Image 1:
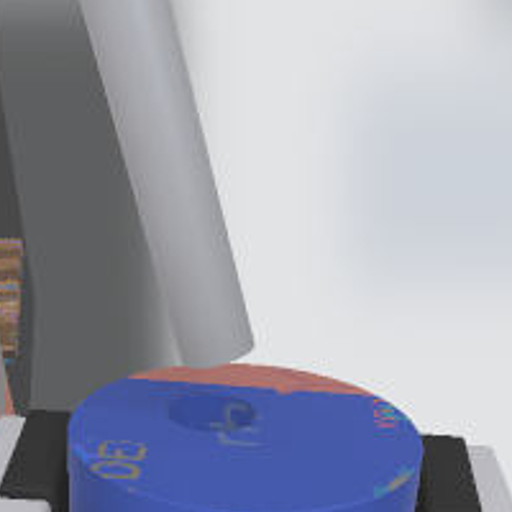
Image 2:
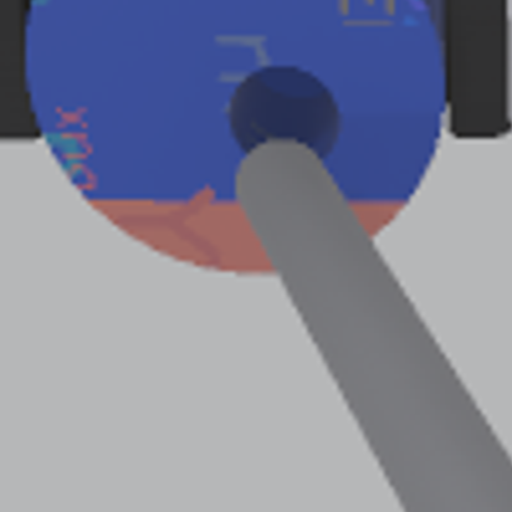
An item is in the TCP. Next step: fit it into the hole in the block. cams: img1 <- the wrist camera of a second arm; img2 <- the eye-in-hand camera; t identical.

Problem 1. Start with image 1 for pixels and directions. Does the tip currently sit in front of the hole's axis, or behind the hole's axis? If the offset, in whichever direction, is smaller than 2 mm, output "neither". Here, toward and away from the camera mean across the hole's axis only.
behind

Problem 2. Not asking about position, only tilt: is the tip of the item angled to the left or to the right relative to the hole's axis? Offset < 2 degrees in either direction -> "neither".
right

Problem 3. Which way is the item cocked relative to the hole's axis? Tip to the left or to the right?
right

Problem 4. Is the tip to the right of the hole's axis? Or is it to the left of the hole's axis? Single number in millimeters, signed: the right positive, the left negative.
+0.5
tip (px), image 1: (217, 352)
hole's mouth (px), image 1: (211, 412)
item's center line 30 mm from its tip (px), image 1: (151, 98)
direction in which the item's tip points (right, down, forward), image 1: [0.23, 0.87, 0.43]
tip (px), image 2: (281, 184)
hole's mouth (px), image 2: (284, 119)
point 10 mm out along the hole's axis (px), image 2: (277, 158)
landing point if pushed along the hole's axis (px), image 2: (285, 160)
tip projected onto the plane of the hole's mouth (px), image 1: (215, 398)
